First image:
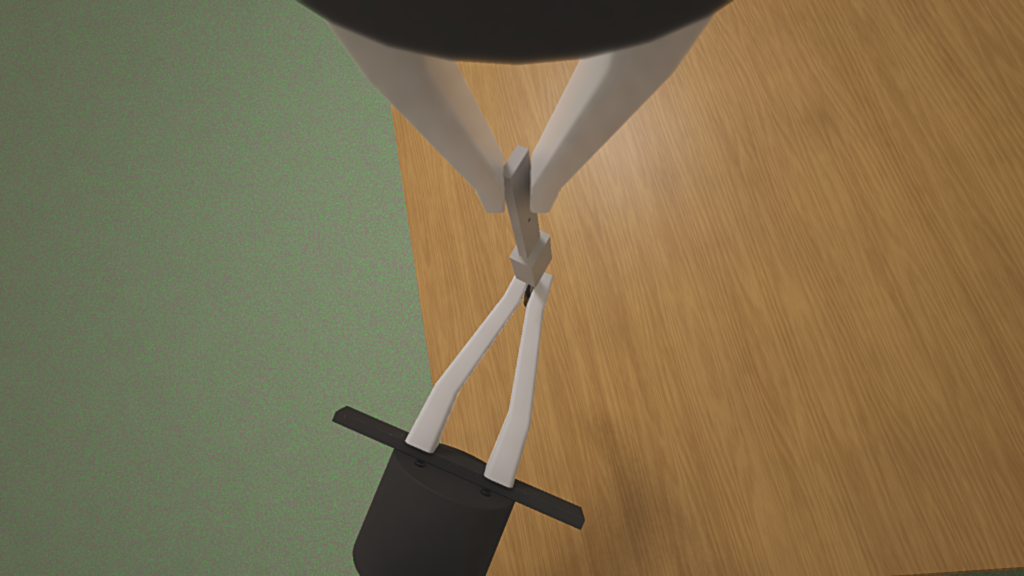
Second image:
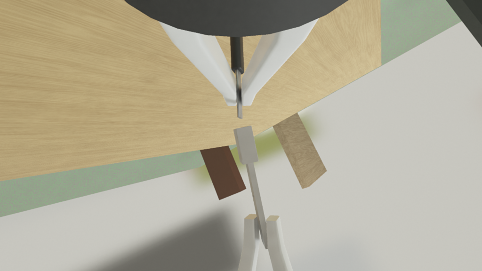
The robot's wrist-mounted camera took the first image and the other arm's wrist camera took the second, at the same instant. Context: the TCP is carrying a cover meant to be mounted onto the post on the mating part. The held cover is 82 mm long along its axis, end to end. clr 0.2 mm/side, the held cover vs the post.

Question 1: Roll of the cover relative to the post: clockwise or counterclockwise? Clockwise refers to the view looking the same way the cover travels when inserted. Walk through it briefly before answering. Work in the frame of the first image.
Across its leading end, its midline runs from (523, 263) to (544, 272)
Matched to the post, that would run from (522, 267) to (545, 268)
So it's rolled about 23° clockwise
=> clockwise

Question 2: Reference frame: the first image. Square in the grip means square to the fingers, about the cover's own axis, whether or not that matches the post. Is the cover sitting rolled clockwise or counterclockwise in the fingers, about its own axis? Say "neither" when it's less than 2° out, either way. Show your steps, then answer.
Across its leading end, its midline runs from (523, 263) to (544, 272)
Square in the fingers, that would run from (522, 268) to (545, 267)
So it's rolled about 29° clockwise
=> clockwise

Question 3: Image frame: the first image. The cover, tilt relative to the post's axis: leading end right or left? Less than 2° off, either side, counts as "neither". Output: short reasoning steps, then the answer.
Leading end at (533, 268)
50 mm back along its center line: (523, 215)
If it were straight, that would be at (538, 238)
The difference has a component of 14.4 px left
At about 2.81 px/mm, that's 14.4 / 2.81 = 5.1 mm
Its rear end leans asin(5.1 / 50) = 6° that way, so its leading end points right
=> right

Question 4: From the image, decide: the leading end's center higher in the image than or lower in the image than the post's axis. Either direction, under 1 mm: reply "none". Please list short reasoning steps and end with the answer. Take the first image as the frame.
Leading end at (533, 268), post at (533, 275)
Gap along the axis ≈ 6.4 mm
Pushed straight on, it lands at (533, 270)
Its miss has a component of 4.2 px up in the image
Scale that way ≈ 2.06 px/mm
Offset = 4.2 / 2.06 = 2.0 mm
=> higher

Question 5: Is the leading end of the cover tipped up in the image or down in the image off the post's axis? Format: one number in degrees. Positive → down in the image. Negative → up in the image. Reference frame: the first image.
10
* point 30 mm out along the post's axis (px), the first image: (536, 260)
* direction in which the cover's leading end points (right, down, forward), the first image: [0.13, 0.34, 0.93]
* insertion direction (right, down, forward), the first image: [0.03, 0.17, 0.99]
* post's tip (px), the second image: (240, 117)
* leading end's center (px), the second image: (241, 127)
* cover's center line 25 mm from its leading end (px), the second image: (249, 163)
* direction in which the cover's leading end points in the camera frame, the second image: [-0.21, -0.98, -0.02]
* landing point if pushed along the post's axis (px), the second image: (241, 118)
